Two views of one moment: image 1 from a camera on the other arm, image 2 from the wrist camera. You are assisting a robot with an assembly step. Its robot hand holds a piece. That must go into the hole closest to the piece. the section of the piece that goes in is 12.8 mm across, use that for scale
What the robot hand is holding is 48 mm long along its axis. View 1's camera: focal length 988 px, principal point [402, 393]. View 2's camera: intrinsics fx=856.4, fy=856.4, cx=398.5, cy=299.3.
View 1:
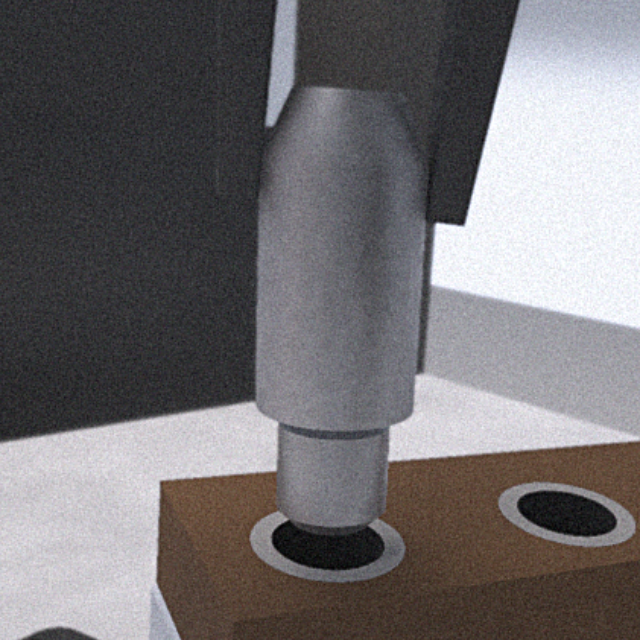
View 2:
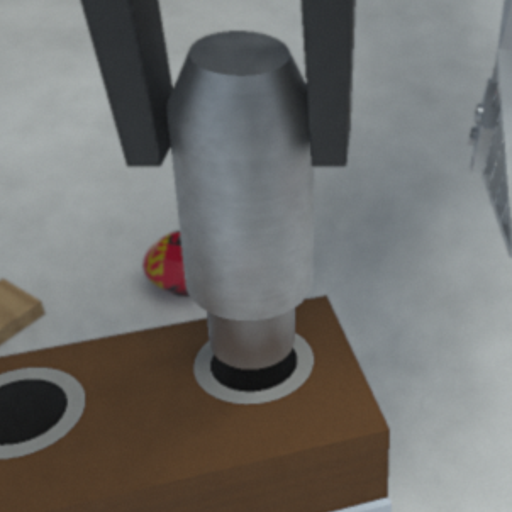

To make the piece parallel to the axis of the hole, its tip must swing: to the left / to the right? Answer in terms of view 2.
right

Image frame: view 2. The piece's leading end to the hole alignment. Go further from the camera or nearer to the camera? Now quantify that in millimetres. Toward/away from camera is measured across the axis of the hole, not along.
0.1 mm nearer

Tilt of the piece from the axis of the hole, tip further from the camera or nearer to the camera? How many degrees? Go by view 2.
4 deg further

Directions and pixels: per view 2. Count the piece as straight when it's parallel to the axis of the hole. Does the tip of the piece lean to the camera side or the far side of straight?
It leans to the far side, by 4°.
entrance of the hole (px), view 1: [328, 541]
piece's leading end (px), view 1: [330, 519]
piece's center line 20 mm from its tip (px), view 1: [337, 354]
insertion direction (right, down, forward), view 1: [-0.12, 0.93, 0.34]
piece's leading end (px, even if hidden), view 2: [252, 347]
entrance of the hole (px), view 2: [254, 362]
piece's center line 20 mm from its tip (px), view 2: [248, 244]
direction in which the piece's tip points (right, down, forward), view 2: [-0.08, 0.75, 0.66]
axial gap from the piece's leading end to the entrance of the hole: 3.0 mm
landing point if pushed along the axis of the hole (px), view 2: [254, 361]
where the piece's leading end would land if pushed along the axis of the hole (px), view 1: [328, 541]
